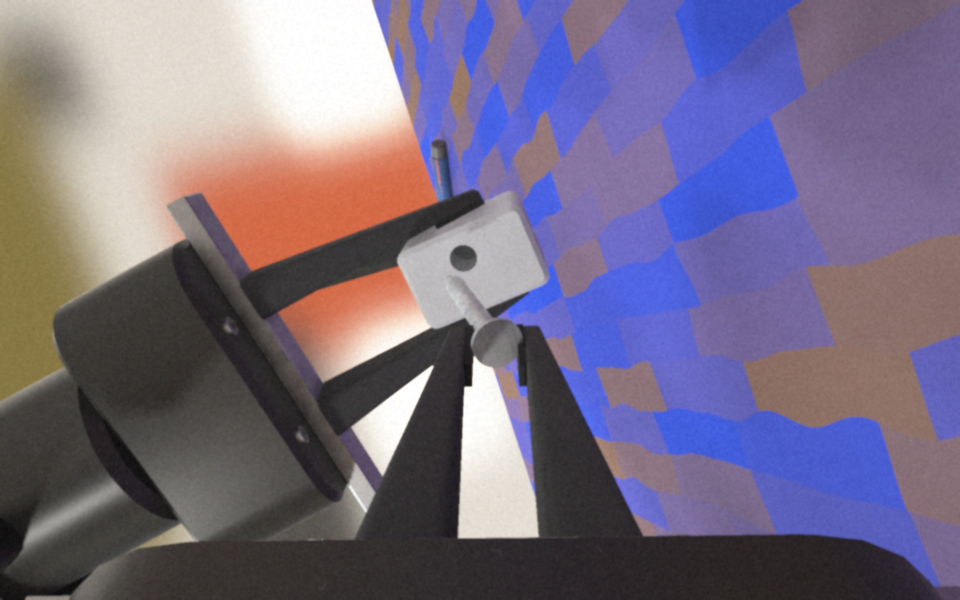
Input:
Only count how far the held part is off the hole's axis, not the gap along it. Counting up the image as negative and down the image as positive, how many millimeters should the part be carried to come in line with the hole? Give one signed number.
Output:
-1.7 mm

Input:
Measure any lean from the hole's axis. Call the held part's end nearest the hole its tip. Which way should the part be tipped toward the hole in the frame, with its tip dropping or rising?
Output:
dropping

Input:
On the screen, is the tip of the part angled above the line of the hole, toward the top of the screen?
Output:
Yes

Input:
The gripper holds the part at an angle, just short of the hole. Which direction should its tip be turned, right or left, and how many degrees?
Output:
Right, 17 degrees

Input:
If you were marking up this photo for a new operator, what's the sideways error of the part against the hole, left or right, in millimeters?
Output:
Left, 3.0 mm

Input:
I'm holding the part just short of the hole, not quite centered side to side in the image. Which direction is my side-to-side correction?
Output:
Rightward.

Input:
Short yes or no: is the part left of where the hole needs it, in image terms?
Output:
Yes
